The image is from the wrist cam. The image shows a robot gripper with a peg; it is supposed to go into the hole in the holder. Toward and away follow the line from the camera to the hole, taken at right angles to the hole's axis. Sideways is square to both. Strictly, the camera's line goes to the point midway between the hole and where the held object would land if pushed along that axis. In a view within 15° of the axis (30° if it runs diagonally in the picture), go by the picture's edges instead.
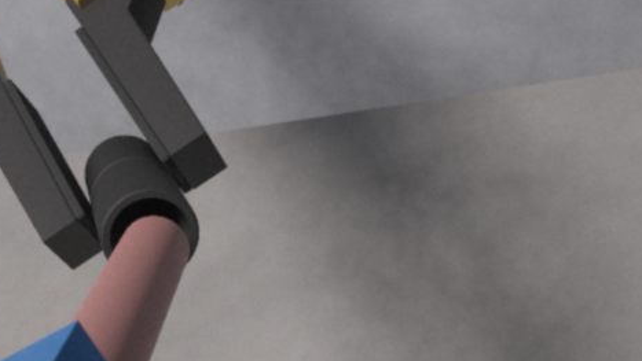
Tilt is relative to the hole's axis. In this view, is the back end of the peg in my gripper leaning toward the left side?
Yes
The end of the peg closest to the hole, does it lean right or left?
It leans right.
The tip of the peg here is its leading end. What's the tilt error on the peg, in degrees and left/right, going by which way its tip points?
16.8° right
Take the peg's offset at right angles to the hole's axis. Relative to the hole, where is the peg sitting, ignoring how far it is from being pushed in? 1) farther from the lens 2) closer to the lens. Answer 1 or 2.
2
